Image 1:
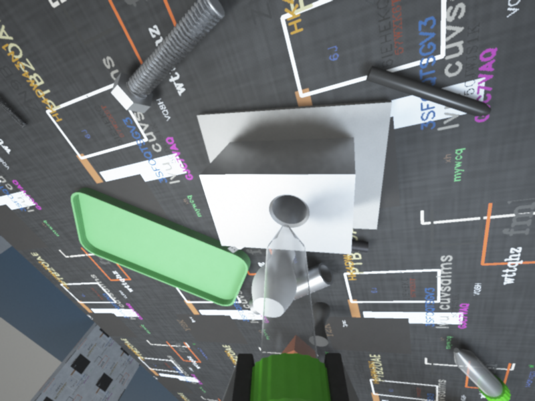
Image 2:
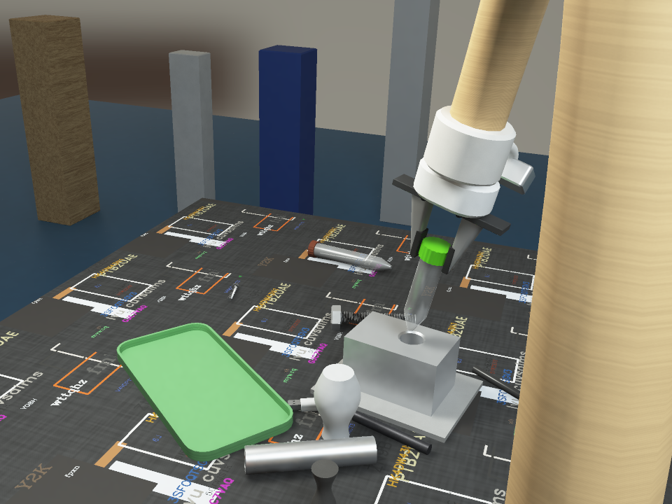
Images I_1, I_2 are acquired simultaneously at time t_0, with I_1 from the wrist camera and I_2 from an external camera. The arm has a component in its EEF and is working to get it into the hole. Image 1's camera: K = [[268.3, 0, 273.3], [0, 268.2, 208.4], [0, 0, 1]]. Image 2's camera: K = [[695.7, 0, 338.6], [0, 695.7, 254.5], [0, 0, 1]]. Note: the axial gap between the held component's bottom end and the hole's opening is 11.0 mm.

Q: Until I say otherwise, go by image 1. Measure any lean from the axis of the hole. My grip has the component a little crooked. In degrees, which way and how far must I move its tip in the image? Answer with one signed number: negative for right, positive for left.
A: -12°
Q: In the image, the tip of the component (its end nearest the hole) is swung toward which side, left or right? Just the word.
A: left
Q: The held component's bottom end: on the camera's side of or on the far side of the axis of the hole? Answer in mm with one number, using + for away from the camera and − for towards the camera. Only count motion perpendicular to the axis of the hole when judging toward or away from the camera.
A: 4.8
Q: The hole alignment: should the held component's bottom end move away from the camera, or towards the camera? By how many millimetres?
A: 4.8 mm towards
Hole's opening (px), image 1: x=288, y=211
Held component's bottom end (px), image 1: x=285, y=228
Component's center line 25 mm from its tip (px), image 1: x=286, y=257
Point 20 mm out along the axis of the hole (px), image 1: x=282, y=231
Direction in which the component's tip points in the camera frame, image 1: [0.02, -0.59, 0.80]
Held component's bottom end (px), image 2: x=409, y=329
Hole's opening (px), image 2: x=411, y=337
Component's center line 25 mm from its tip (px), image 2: x=416, y=308
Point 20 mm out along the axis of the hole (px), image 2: x=413, y=319
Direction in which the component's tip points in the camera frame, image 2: [-0.20, 0.84, 0.51]
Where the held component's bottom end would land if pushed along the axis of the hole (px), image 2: x=409, y=339
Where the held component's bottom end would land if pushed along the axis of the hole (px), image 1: x=288, y=217
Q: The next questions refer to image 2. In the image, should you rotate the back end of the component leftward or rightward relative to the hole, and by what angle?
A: Leftward, 10°
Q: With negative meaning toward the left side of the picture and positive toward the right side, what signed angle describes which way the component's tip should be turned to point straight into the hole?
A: +10°
